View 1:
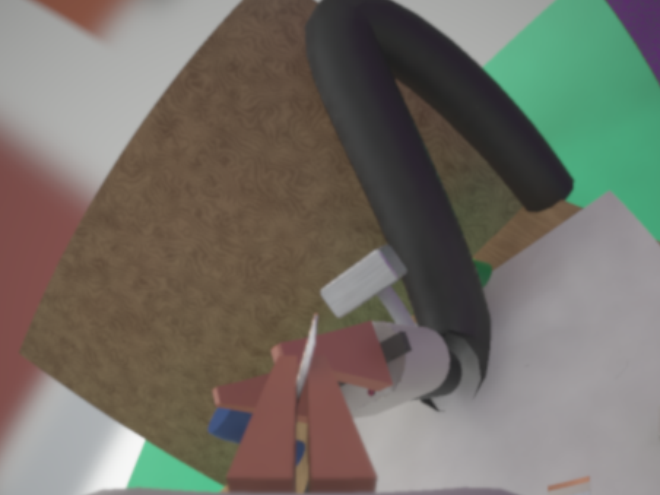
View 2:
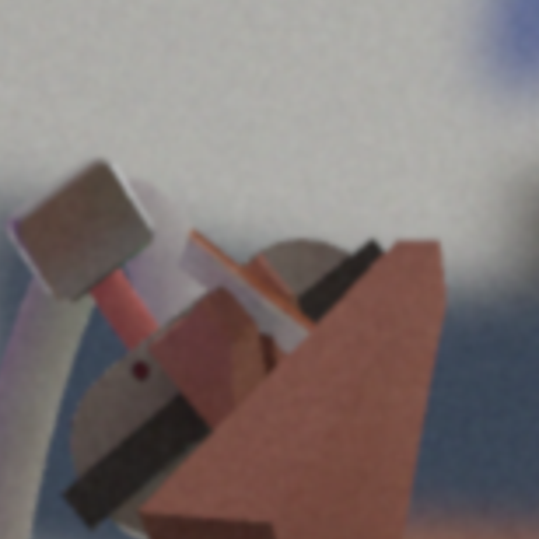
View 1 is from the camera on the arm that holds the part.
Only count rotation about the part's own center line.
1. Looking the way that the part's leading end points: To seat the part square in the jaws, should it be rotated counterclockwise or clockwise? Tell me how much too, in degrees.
counterclockwise, 14°
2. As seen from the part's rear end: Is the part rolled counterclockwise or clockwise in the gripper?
clockwise
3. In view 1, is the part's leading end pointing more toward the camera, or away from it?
away
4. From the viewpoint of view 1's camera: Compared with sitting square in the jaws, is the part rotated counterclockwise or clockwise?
clockwise
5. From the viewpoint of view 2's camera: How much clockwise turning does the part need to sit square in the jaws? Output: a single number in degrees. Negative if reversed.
+14
